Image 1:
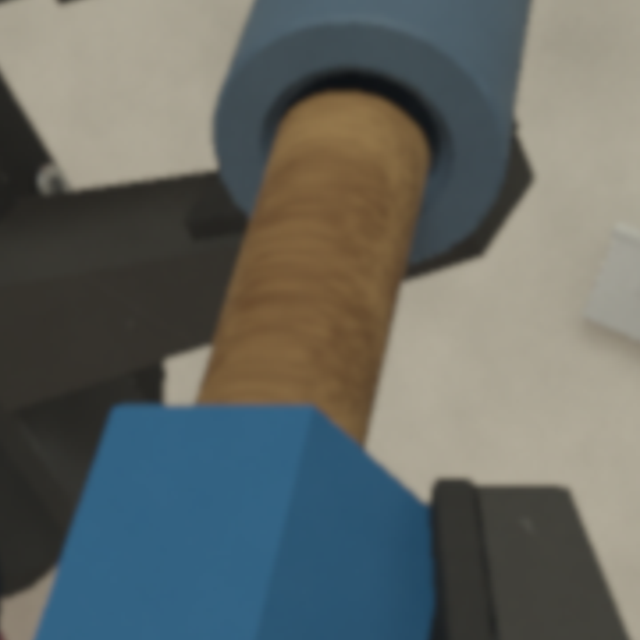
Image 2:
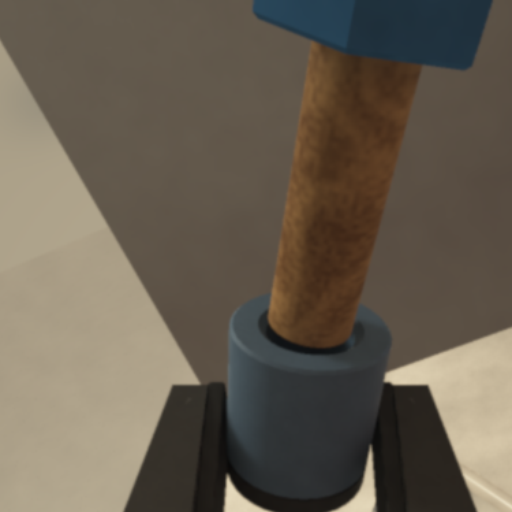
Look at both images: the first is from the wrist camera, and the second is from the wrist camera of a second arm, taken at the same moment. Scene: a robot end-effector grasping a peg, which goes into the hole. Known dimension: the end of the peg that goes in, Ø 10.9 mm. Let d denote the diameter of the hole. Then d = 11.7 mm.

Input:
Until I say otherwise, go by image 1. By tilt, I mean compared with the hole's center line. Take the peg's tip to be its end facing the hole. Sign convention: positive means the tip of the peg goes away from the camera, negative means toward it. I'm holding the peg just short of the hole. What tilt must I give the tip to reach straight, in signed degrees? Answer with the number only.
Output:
5.8
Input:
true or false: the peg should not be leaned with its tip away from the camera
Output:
false
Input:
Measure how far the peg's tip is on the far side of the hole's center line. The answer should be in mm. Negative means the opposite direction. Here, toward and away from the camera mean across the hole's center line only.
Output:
-0.1
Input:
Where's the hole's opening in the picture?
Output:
(356, 152)
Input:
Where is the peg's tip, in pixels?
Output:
(351, 156)
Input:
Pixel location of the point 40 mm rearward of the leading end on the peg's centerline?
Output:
(228, 618)
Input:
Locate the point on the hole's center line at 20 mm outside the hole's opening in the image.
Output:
(307, 335)
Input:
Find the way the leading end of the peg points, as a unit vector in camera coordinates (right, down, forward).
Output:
[0.22, -0.80, 0.56]
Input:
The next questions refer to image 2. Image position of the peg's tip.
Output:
(310, 322)
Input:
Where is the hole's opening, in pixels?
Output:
(311, 326)
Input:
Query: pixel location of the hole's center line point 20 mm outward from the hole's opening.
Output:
(329, 166)
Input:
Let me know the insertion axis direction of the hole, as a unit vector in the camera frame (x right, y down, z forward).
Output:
[-0.09, 0.79, 0.61]
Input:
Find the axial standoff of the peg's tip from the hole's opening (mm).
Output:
0.6 mm
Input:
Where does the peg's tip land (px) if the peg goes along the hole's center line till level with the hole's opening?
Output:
(309, 326)
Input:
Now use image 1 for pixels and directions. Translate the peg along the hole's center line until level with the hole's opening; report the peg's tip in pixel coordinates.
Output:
(352, 150)
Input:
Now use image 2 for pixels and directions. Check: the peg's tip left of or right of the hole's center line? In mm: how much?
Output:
Left, 0.2 mm
